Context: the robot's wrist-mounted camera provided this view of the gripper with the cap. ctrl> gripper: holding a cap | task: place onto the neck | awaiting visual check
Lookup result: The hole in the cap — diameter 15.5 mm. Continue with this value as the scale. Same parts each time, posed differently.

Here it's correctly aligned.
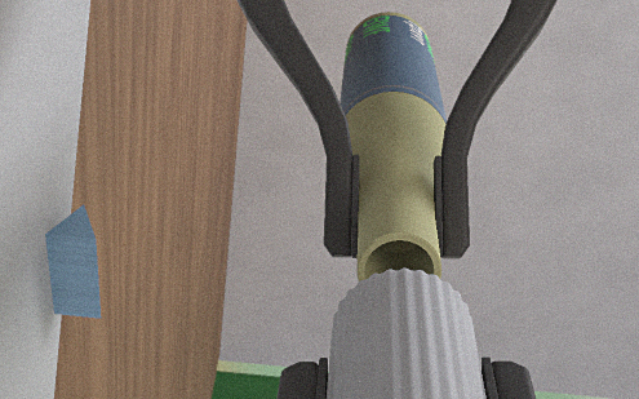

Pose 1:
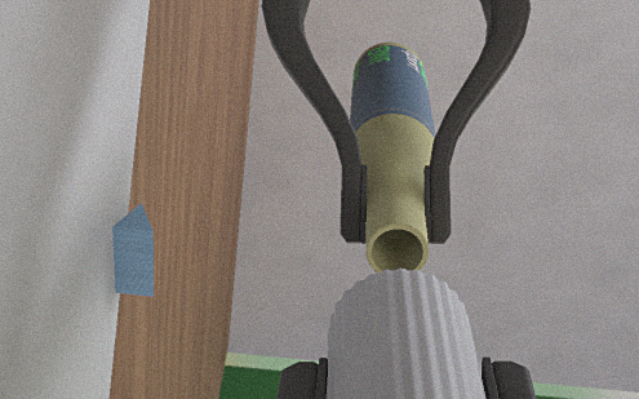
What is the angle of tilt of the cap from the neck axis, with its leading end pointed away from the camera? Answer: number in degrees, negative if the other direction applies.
0
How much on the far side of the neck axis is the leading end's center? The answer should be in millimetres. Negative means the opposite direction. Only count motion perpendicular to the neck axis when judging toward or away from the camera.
-23.1
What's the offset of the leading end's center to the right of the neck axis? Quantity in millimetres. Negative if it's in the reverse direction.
-0.4
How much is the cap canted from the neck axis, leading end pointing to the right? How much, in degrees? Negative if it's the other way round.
-2
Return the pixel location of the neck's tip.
(397, 252)
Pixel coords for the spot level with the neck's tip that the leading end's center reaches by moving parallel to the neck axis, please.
(391, 157)
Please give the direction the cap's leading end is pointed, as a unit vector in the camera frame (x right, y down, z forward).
[-0.04, -0.26, 0.97]

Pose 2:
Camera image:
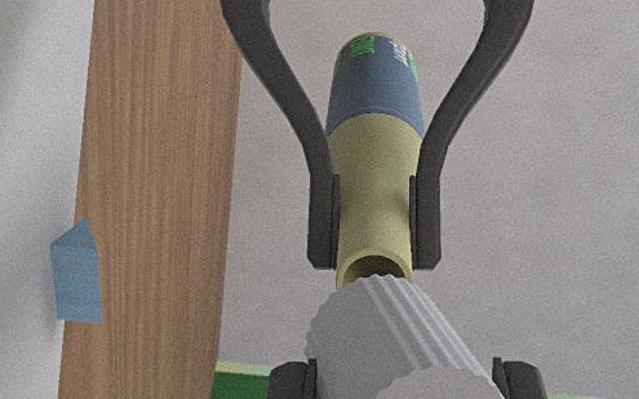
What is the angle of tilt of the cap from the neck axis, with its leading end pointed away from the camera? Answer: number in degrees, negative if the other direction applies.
10
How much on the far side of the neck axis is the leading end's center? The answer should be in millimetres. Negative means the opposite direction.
-8.0
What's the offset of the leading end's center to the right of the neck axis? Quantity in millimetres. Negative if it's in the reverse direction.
0.0
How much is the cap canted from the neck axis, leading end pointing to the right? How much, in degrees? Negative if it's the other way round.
-15
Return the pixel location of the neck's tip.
(374, 283)
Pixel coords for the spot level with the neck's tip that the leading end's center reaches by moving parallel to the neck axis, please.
(374, 243)
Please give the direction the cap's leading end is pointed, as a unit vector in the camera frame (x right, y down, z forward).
[-0.26, -0.09, 0.96]

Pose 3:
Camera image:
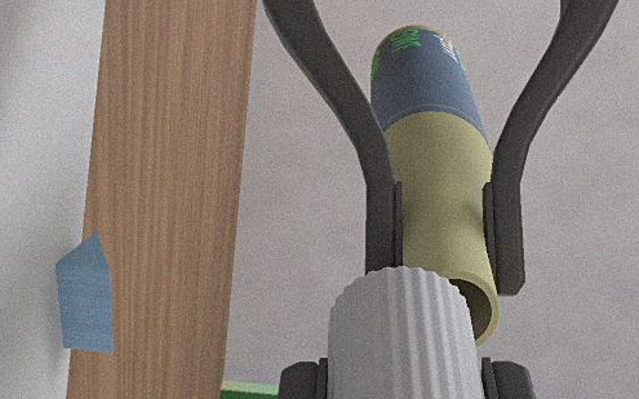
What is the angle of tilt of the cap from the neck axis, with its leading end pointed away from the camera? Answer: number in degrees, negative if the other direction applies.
-9
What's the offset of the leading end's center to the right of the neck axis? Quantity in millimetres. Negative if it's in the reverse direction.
-8.1
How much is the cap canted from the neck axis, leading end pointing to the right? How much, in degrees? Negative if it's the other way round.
-1
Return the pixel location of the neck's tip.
(453, 313)
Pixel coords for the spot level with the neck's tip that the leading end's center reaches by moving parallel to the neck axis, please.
(399, 314)
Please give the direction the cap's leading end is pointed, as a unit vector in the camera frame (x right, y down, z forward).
[-0.04, -0.40, 0.92]

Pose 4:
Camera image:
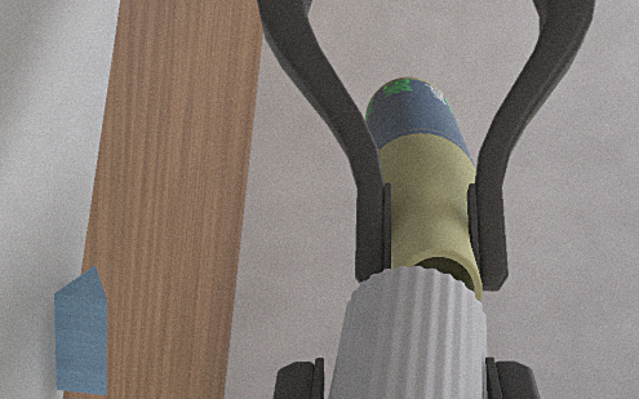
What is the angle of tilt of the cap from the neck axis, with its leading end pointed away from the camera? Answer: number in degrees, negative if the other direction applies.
-17
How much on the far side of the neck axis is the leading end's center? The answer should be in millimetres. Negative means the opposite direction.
0.1
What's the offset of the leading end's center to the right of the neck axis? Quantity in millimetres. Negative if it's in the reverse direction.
-4.0
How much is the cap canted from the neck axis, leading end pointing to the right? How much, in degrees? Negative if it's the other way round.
9
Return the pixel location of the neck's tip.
(437, 292)
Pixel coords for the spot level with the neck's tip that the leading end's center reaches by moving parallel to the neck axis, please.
(413, 296)
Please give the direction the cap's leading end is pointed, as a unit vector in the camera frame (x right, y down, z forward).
[0.10, -0.41, 0.91]
